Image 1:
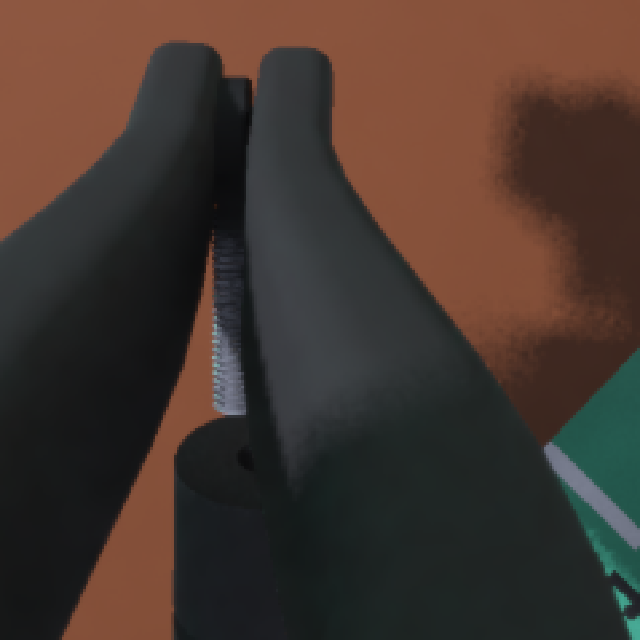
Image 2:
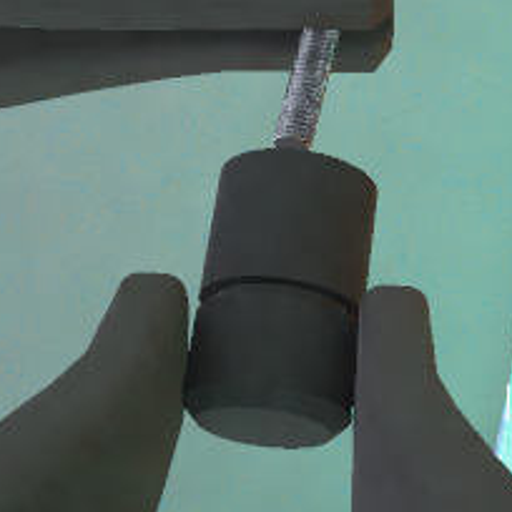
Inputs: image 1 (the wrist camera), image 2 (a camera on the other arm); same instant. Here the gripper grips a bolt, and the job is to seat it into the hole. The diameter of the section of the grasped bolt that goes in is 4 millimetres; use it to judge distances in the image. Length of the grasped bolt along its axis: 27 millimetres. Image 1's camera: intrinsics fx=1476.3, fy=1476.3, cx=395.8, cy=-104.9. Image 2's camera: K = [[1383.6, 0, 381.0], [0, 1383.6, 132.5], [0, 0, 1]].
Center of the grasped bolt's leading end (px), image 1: [237, 405]
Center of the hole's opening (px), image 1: [267, 456]
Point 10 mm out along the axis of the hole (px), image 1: [269, 343]
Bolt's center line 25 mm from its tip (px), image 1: [234, 101]
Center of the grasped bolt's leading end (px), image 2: [291, 146]
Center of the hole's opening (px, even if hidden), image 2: [299, 185]
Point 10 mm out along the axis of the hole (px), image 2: [312, 95]
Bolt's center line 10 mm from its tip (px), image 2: [312, 63]
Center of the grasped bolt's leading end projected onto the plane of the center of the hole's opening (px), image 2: [284, 195]
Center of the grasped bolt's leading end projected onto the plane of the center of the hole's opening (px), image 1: [236, 467]
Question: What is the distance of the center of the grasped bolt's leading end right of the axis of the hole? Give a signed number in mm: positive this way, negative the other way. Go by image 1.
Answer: -2.6
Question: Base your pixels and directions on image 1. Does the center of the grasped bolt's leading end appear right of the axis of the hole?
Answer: No
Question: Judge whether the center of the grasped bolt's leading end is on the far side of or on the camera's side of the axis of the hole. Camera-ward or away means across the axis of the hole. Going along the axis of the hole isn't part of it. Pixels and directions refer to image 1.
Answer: Camera's side
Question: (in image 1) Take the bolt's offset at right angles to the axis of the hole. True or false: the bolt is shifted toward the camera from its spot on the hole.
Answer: True
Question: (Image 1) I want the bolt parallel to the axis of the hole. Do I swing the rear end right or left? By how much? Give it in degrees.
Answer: Right, 1 deg
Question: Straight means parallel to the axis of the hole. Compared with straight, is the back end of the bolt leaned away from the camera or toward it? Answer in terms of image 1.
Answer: Away from the camera
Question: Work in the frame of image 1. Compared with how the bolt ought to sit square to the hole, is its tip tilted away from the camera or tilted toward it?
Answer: Toward it
